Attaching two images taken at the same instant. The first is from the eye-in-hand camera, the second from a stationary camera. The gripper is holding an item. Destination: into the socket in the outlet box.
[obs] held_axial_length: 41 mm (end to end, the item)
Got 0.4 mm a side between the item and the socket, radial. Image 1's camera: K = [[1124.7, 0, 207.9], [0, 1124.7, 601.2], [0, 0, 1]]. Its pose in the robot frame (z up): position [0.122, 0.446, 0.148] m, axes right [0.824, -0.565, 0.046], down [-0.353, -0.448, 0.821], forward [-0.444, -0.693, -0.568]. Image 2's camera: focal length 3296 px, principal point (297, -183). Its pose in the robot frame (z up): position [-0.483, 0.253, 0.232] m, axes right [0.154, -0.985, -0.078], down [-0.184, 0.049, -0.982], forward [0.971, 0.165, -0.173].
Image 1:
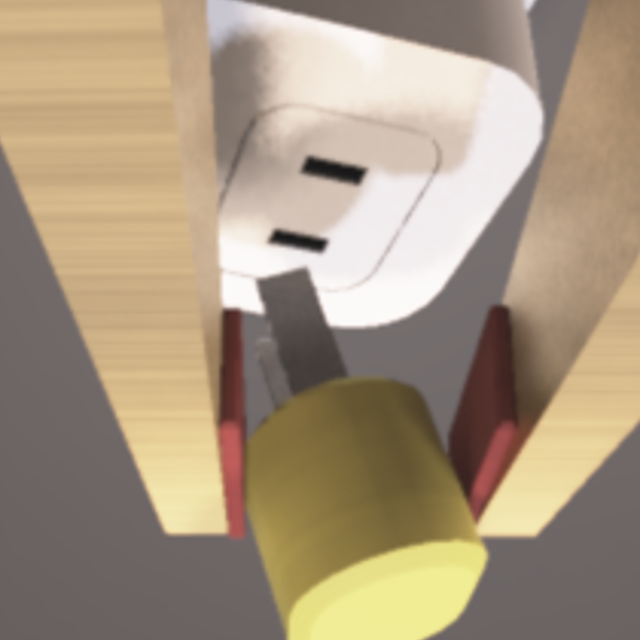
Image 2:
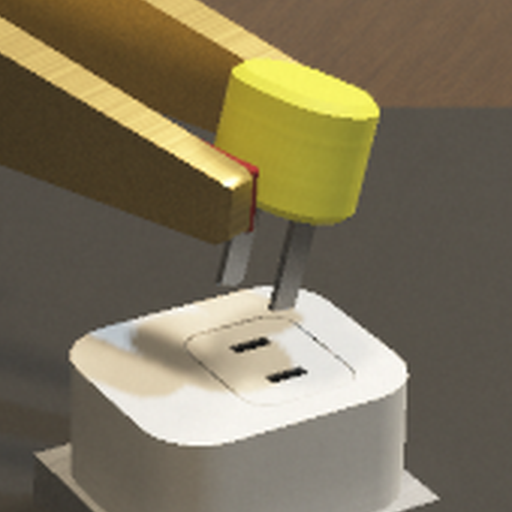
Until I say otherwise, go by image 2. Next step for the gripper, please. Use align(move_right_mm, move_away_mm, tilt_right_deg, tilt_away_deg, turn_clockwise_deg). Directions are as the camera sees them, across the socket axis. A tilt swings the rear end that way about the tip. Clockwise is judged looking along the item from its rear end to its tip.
align(2.9, 3.8, -12, -10, 18)
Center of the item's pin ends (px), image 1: (279, 307)
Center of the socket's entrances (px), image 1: (315, 207)
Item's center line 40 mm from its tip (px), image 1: (385, 606)
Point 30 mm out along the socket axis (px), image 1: (323, 411)
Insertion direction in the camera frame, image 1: [0.01, -0.92, 0.40]
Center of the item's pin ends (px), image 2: (254, 296)
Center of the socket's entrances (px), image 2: (268, 359)
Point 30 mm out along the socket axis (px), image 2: (273, 213)
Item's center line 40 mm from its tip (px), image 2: (306, 88)
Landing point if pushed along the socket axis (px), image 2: (252, 369)
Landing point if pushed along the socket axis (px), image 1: (277, 209)
